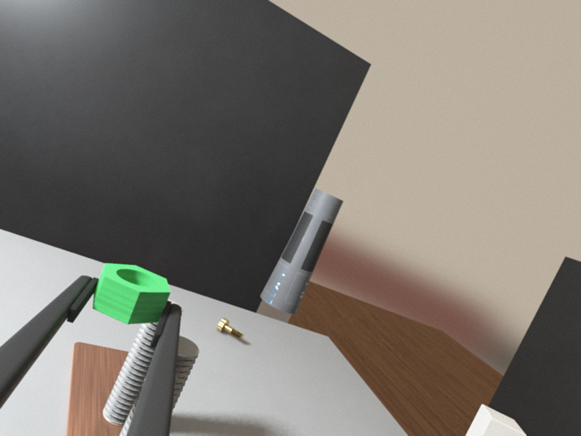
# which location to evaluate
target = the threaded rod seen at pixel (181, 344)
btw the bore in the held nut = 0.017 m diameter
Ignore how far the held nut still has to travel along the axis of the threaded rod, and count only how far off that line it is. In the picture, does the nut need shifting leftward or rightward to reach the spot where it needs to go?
It needs shifting rightward.
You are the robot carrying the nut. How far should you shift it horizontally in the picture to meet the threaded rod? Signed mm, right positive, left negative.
+26.1 mm
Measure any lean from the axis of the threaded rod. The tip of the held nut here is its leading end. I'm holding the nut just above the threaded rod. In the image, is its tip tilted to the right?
Yes
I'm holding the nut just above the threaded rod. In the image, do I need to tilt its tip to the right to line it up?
No
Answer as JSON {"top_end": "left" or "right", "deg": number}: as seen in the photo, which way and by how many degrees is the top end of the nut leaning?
{"top_end": "left", "deg": 3}
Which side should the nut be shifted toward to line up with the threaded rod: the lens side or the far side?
the lens side
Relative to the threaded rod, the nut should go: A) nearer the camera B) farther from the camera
A
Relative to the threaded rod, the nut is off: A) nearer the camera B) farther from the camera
B
